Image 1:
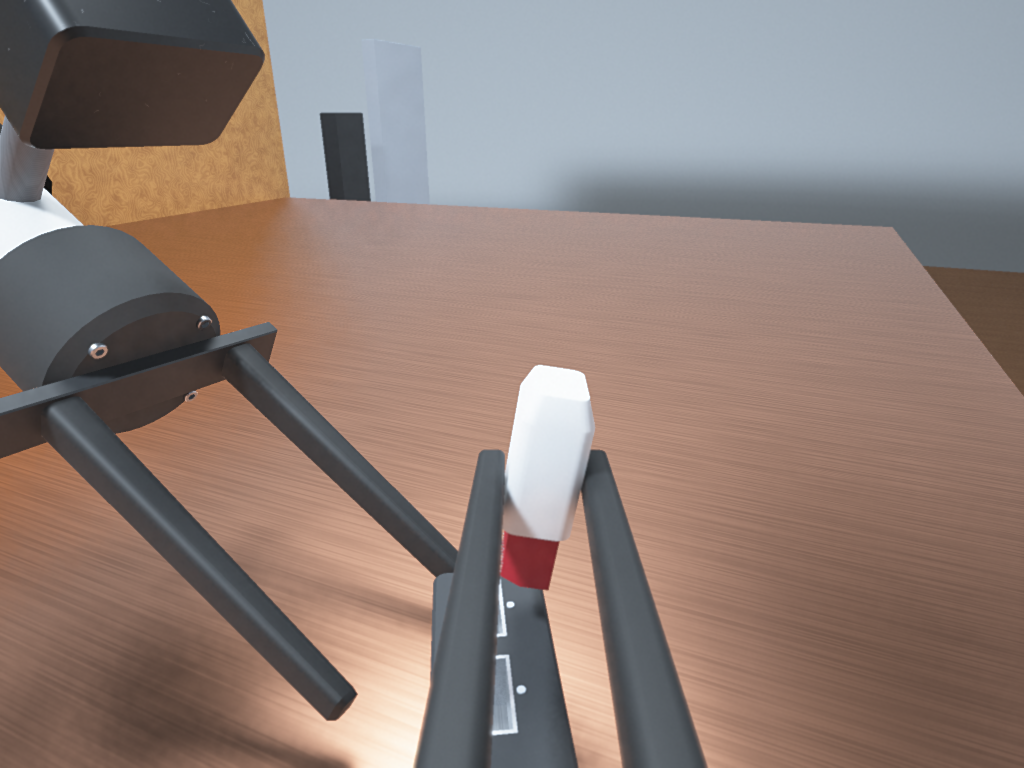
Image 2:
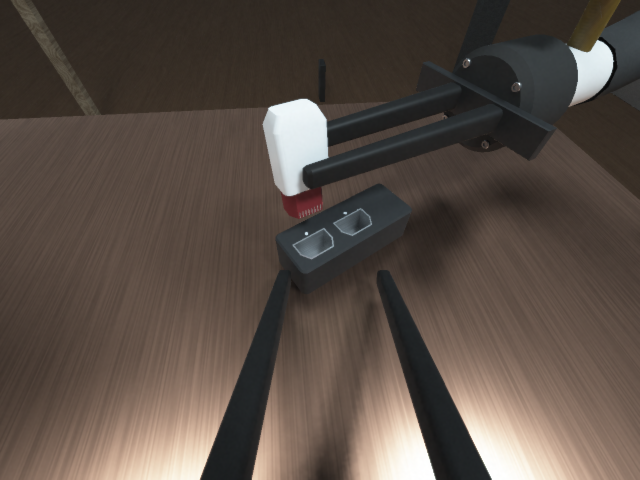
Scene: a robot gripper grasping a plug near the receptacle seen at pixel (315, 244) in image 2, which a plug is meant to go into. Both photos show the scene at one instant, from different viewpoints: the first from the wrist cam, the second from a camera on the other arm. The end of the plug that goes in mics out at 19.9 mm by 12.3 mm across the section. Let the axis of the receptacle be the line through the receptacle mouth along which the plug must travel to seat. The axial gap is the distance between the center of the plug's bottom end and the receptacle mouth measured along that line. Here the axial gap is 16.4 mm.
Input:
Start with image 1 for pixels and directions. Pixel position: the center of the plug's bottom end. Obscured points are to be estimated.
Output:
(524, 562)
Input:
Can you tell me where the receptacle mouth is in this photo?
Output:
(477, 607)
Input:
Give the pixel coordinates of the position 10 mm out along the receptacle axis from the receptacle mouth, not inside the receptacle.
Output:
(476, 579)
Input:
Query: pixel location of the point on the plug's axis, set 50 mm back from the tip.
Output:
(558, 391)
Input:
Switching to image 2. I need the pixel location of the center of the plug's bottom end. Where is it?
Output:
(305, 208)
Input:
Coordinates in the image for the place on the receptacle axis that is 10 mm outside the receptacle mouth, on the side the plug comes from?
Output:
(315, 232)
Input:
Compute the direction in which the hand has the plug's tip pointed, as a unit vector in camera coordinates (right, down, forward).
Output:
[0.07, 0.72, 0.69]
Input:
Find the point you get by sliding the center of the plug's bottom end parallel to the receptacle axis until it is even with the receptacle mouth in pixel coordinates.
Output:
(306, 228)
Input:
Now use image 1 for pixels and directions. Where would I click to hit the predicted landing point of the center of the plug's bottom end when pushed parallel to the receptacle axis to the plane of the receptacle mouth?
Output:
(524, 610)
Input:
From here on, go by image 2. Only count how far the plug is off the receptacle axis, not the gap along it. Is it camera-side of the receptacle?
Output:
No.
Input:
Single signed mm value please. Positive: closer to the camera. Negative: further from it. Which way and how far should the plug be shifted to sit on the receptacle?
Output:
12
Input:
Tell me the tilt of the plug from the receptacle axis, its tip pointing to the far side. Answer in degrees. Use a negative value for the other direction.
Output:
-8
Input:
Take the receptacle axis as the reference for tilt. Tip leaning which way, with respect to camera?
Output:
Toward the camera.
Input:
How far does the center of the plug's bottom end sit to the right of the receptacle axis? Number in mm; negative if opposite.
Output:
-5
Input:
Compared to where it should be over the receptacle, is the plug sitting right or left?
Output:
left
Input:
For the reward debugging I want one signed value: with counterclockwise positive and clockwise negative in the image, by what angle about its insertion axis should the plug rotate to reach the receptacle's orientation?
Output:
6°
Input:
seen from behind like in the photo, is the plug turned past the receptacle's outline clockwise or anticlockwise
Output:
clockwise
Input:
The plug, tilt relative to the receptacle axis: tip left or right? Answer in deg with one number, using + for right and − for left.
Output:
4
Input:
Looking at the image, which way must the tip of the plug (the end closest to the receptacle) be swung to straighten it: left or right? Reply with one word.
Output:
left
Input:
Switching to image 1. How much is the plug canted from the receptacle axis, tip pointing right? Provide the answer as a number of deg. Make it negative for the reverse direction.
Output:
-9
